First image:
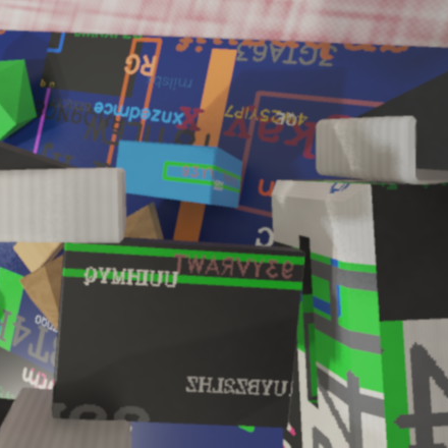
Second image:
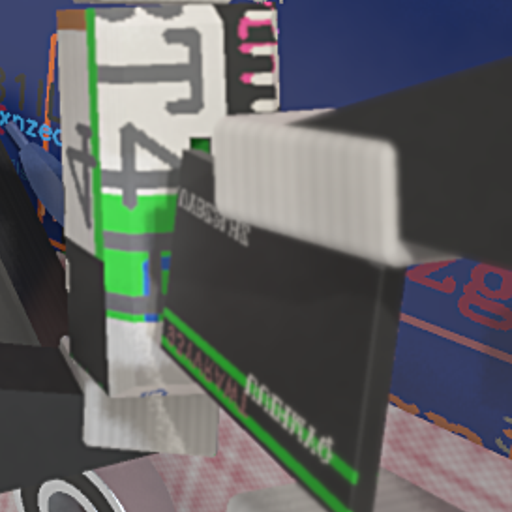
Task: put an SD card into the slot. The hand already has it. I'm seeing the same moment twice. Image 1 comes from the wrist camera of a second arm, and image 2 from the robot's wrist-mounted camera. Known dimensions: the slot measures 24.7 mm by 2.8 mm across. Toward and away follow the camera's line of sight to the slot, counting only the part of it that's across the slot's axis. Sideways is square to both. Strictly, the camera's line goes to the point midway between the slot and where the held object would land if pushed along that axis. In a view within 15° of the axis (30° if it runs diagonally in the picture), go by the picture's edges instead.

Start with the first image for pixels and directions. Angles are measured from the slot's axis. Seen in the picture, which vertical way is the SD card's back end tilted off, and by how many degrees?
Up, 5.0°
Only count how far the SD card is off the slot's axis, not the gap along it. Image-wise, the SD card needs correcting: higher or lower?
Higher
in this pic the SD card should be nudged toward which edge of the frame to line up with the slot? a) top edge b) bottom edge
a
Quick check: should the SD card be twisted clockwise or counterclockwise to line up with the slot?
counterclockwise
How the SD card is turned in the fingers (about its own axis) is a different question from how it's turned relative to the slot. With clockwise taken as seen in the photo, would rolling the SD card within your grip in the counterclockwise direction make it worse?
No
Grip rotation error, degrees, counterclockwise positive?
-5.8°
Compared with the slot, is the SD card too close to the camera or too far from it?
Too close
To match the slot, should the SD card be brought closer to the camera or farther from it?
Farther
